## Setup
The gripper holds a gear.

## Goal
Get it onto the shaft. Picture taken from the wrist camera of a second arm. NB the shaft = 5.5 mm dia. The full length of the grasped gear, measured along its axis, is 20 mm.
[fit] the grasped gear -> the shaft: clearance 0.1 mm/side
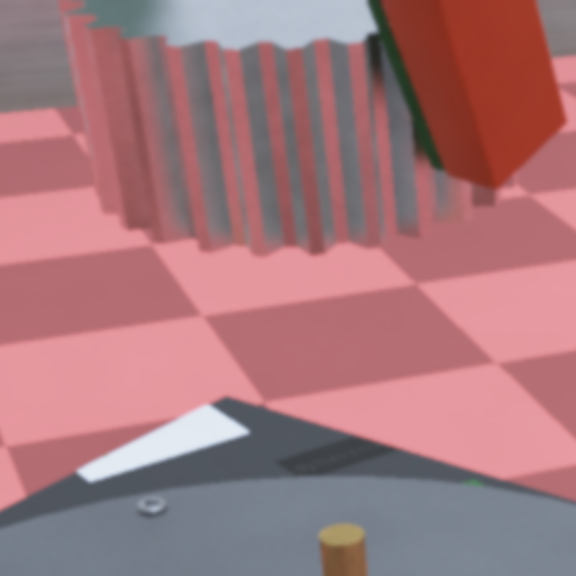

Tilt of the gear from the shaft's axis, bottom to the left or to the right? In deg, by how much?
2° right

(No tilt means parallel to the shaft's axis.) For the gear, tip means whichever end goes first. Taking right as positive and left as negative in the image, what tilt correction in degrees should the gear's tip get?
-2°

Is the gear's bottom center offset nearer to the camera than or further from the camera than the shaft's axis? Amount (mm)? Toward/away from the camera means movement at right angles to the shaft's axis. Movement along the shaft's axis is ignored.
2.9 mm further

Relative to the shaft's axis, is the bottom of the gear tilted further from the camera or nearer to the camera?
further

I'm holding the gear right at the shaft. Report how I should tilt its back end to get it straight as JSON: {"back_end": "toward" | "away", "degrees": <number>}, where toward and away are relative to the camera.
{"back_end": "away", "degrees": 2}

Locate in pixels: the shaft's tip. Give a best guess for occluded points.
(341, 534)

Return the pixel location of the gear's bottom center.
(310, 175)

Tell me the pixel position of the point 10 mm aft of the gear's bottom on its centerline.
(299, 82)

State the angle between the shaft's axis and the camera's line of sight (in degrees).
62

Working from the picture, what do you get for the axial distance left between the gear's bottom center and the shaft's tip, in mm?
42.9

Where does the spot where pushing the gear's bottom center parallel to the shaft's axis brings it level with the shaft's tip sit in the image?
(341, 523)

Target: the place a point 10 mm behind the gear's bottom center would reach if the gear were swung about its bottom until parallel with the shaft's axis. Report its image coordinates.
(302, 81)
